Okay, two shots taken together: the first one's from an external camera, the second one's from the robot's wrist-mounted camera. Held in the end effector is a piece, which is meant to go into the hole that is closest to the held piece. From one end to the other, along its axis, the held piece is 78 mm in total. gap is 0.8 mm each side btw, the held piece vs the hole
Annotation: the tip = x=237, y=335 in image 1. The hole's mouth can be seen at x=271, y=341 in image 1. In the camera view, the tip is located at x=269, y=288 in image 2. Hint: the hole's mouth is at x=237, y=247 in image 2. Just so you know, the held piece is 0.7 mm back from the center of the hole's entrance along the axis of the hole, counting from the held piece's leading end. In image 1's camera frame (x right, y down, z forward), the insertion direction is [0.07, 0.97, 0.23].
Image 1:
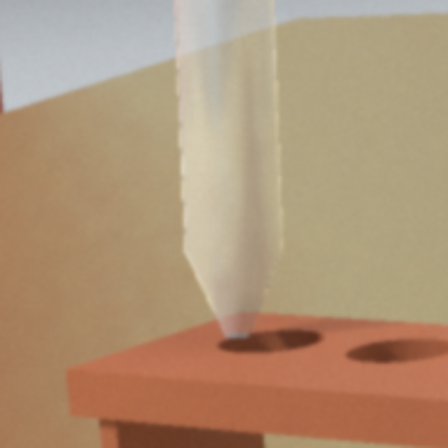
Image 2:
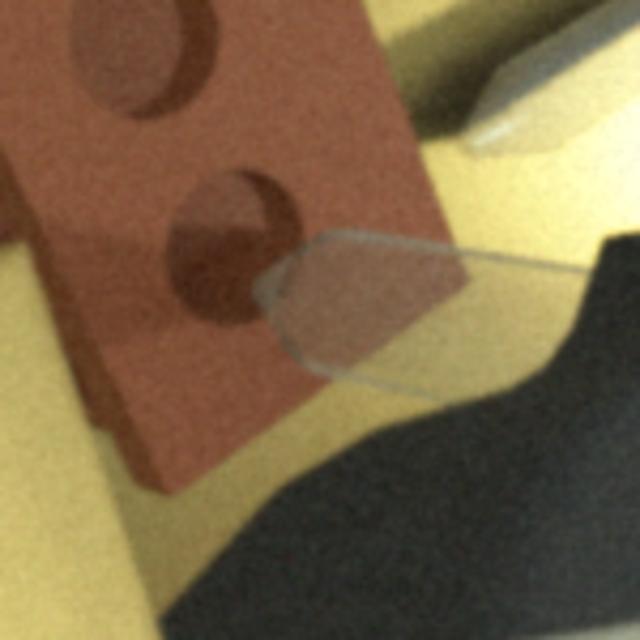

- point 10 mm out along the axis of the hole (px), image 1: x=264, y=271
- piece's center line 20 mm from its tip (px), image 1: x=231, y=195
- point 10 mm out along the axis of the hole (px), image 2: x=299, y=258
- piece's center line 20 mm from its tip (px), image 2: x=390, y=312
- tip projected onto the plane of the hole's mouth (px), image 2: x=265, y=287
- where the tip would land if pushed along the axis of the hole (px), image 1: x=238, y=340
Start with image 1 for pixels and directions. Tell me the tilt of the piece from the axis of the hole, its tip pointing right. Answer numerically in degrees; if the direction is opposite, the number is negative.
-3
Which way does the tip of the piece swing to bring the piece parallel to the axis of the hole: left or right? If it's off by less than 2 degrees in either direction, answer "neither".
right
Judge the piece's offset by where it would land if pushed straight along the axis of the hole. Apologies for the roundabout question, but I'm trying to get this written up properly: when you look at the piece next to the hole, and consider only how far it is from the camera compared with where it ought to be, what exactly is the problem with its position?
It's too far from the camera
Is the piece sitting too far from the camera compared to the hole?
Yes
